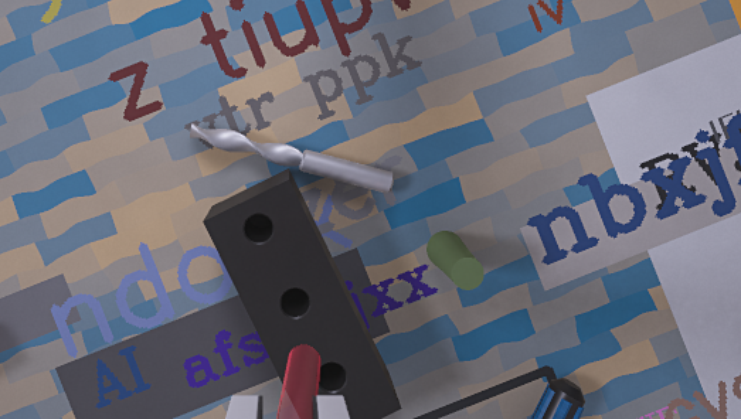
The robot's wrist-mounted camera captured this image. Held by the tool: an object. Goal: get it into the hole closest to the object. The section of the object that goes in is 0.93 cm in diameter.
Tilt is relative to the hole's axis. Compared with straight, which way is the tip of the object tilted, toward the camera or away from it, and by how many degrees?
Toward the camera, 3°
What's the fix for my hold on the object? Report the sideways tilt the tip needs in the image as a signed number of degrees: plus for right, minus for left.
-6°
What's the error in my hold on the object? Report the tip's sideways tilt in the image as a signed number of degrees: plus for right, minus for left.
6°
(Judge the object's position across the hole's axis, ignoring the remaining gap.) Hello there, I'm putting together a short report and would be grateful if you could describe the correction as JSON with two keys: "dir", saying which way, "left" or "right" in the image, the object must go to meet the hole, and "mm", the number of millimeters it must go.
{"dir": "left", "mm": 2.1}
